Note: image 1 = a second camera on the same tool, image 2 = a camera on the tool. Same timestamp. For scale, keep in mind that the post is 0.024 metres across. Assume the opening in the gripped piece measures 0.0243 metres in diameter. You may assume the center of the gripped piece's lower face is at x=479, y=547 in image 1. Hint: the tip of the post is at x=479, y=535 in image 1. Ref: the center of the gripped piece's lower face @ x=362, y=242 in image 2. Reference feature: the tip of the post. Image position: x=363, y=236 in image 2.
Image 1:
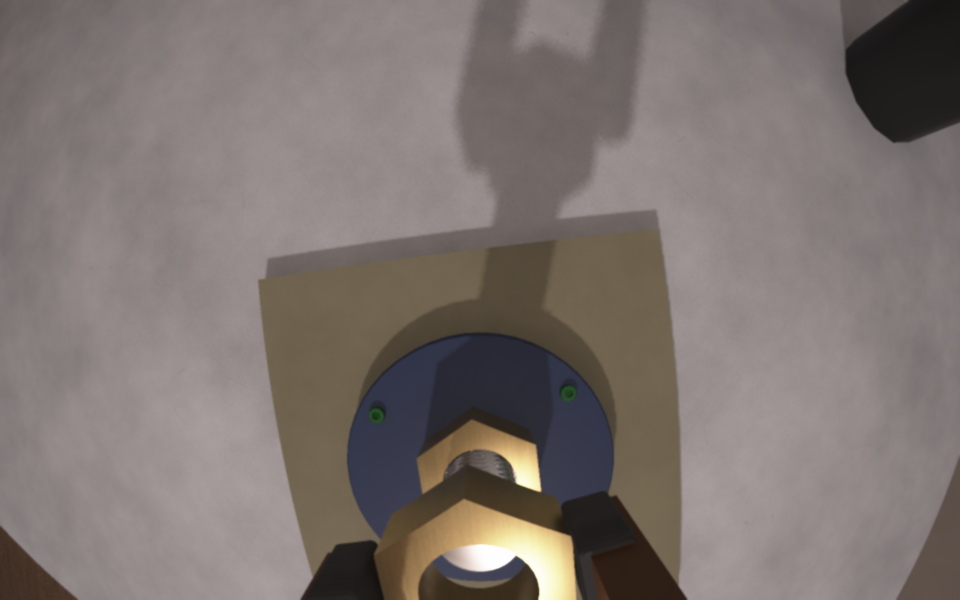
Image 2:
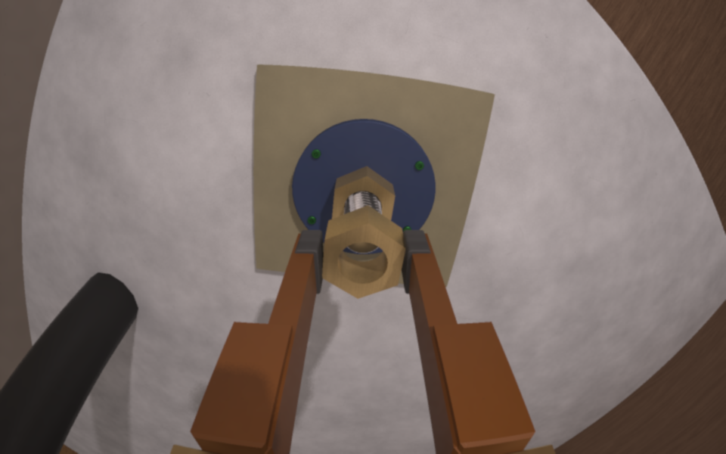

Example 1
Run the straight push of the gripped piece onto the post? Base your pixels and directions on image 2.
Yes. It's lined up and straight, so push it straight on.
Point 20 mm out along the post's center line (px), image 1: x=478, y=577
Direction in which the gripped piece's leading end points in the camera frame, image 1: [0.00, 0.03, 1.00]
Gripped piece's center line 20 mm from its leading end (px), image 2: x=362, y=263
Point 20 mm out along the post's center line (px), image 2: x=363, y=255
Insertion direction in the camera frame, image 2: [0.00, -0.46, 0.89]
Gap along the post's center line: 6.6 mm
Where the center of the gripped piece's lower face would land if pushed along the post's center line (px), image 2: x=362, y=236
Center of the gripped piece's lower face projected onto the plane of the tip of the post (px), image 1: x=479, y=535

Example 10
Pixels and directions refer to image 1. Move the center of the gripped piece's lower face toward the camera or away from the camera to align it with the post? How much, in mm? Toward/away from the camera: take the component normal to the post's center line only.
Away, 0.1 mm
